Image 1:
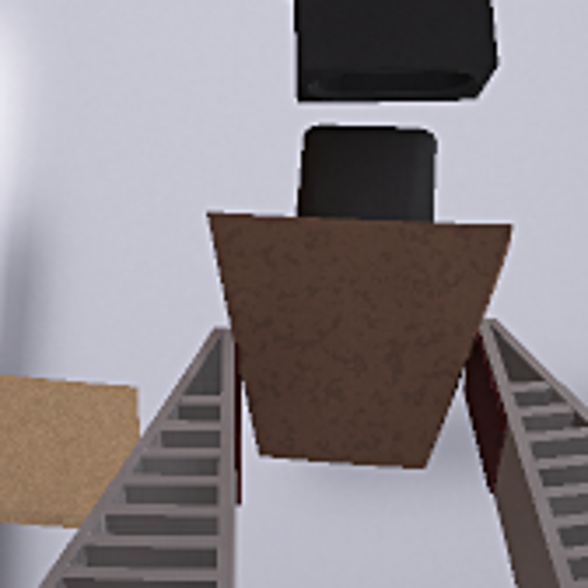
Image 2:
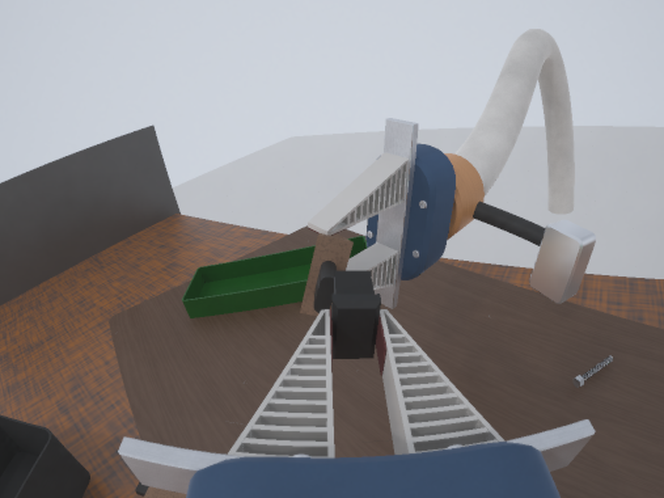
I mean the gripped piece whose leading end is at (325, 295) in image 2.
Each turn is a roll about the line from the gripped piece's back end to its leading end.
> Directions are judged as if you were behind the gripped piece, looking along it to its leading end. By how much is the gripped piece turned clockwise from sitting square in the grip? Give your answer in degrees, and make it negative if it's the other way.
-11
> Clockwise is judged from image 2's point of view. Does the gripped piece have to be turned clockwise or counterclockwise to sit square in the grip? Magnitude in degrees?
11° counterclockwise
